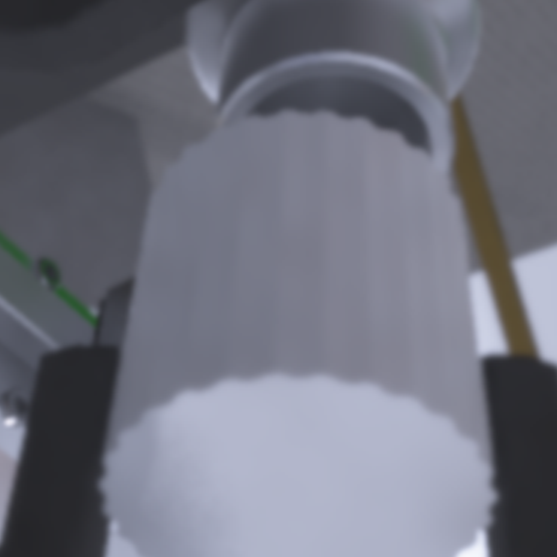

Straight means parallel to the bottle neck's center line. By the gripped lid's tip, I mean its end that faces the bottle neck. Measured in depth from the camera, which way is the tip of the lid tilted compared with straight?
Away from the camera

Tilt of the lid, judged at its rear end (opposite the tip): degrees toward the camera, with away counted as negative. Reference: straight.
2°

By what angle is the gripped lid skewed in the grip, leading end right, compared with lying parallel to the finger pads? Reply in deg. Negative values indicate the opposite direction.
0

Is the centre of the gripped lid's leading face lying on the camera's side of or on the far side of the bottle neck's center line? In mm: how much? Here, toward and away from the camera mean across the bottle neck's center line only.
camera's side, 0.1 mm

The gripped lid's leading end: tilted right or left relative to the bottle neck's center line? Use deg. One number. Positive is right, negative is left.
0
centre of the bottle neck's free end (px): (332, 155)
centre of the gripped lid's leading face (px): (304, 237)
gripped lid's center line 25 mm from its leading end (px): (297, 466)
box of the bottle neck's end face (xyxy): [217, 60, 449, 237]
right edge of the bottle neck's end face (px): (449, 155)
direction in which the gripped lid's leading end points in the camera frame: [0.04, -0.68, 0.74]
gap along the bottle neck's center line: 11.6 mm
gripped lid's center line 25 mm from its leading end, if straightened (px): (300, 472)
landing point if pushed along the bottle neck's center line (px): (305, 154)
